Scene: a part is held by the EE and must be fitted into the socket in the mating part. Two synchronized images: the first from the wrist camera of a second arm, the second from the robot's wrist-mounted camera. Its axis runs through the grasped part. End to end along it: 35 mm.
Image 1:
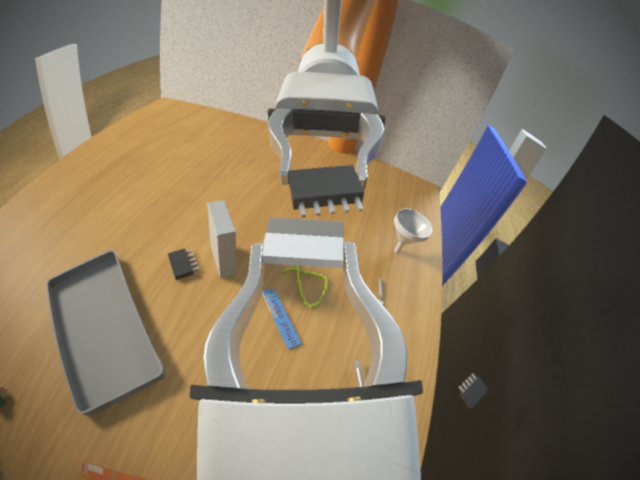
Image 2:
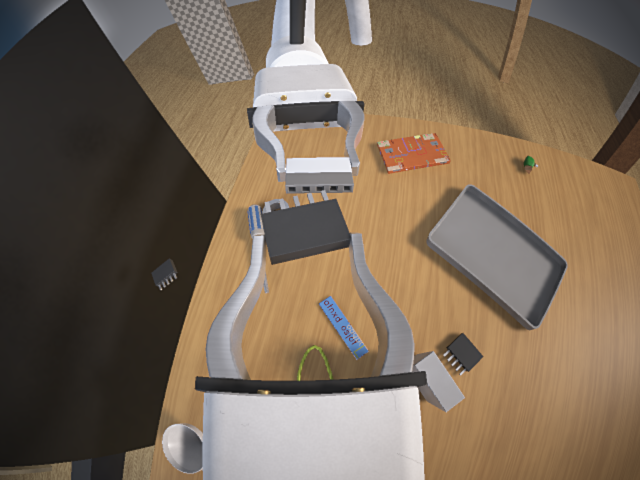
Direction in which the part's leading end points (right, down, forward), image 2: [-0.25, -0.85, 0.47]
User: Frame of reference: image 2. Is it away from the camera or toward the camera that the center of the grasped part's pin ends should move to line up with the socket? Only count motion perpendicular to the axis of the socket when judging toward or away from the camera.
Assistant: Away
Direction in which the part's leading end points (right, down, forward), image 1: [0.16, 0.79, -0.59]
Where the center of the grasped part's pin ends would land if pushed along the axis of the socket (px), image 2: (295, 187)
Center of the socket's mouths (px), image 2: (319, 189)
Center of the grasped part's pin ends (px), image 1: (332, 212)
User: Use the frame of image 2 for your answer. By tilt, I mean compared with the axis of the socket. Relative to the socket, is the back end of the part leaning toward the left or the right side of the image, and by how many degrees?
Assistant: Toward the right side, 13 degrees
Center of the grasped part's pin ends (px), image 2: (295, 197)
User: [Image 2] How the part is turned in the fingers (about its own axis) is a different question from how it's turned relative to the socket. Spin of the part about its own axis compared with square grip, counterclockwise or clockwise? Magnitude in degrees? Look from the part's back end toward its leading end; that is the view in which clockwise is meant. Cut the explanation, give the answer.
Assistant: 0°
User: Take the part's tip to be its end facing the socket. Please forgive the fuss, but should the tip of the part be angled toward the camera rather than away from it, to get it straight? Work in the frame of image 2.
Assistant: No
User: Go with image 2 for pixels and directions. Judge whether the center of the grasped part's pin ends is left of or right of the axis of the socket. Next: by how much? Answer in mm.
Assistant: Left, 13.9 mm
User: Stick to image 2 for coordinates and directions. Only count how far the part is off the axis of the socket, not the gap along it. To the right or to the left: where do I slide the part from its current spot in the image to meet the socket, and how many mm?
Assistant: To the right, 13.9 mm
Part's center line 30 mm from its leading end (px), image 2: (308, 242)
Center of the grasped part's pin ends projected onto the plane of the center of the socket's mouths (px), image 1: (332, 223)
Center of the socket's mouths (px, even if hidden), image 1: (306, 223)
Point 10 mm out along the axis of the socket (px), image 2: (320, 202)
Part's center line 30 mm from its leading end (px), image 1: (322, 178)
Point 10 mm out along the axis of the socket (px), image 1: (307, 209)
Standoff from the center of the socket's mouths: 7.3 mm
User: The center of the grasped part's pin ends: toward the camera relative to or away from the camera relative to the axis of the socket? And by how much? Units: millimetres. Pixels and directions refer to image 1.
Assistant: Toward, 1.5 mm
